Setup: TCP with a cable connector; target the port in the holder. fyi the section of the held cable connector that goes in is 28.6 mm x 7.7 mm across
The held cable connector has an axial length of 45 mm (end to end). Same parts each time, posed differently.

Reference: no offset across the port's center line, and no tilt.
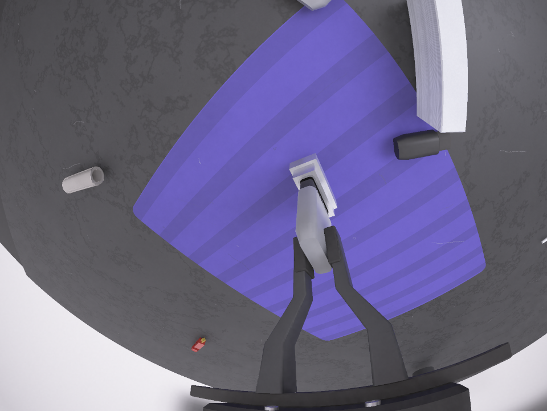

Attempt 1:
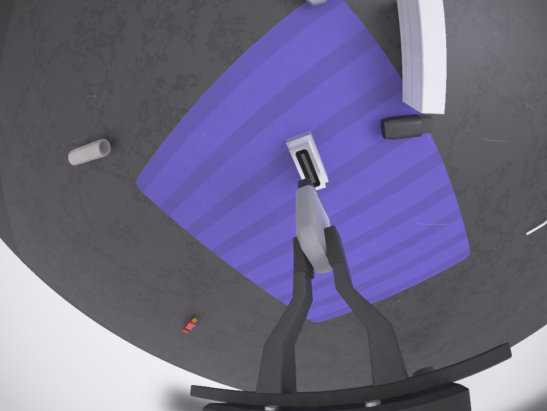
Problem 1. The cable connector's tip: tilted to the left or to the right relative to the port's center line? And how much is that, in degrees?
Left, 2°
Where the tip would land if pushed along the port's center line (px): [312, 176]

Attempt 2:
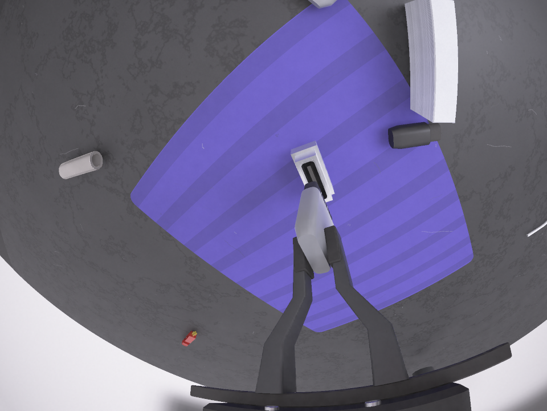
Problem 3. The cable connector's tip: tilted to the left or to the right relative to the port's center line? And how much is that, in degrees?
Right, 6°
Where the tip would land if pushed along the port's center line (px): [317, 189]

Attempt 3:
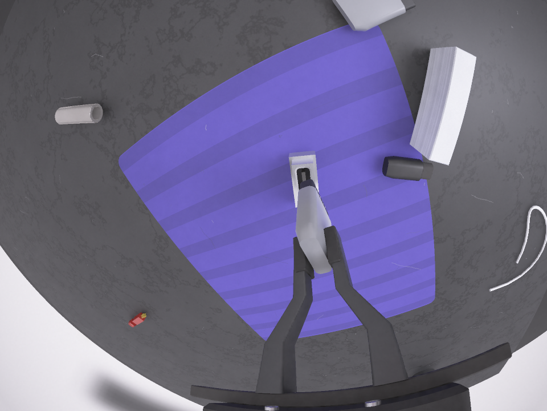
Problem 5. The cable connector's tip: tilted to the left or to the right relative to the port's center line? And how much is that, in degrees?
Right, 1°
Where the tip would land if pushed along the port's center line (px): [314, 187]

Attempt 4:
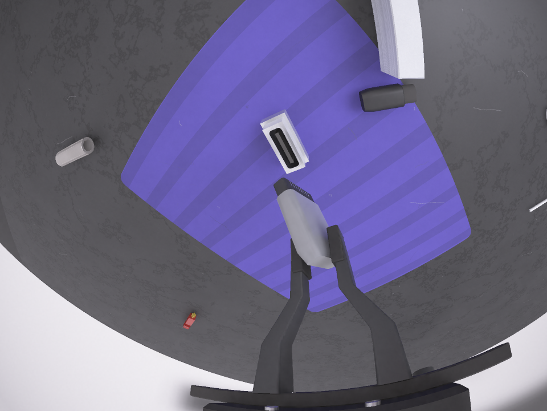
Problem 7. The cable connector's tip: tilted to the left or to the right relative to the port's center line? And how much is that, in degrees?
Left, 22°
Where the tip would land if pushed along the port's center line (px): [294, 165]

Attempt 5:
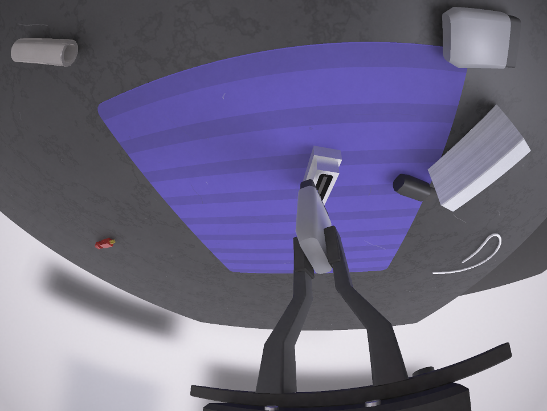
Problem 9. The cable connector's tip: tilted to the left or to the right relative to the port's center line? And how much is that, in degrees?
Left, 1°
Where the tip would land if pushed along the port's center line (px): [314, 185]
